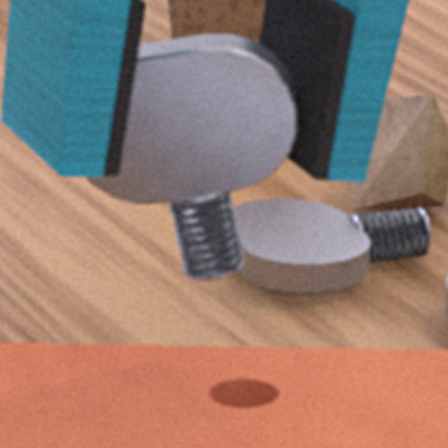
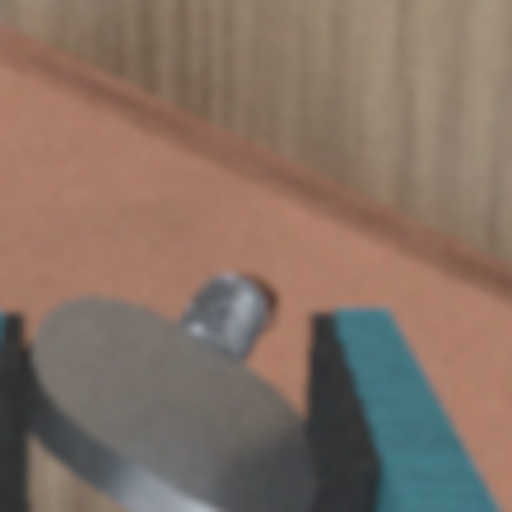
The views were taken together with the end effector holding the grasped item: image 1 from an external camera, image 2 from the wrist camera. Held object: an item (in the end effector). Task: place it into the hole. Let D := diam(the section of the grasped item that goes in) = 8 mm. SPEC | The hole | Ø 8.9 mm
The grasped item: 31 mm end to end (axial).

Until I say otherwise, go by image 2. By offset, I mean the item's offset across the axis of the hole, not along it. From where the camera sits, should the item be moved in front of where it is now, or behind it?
behind
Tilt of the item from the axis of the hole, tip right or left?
Right
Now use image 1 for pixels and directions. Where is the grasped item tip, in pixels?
(214, 267)
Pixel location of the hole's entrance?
(243, 393)
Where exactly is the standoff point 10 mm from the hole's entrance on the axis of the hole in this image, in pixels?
(246, 320)
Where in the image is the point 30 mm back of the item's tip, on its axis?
(169, 54)
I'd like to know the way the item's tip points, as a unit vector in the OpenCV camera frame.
[0.11, 0.91, 0.40]
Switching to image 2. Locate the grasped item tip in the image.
(231, 307)
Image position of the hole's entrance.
(242, 307)
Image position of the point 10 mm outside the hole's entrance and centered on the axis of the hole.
(239, 353)
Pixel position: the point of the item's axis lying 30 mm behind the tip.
(133, 480)
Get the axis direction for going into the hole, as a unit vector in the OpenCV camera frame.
[0.12, -0.34, 0.93]
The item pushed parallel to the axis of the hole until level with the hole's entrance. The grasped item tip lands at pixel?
(237, 244)
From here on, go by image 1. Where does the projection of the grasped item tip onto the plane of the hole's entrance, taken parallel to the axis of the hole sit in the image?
(211, 370)
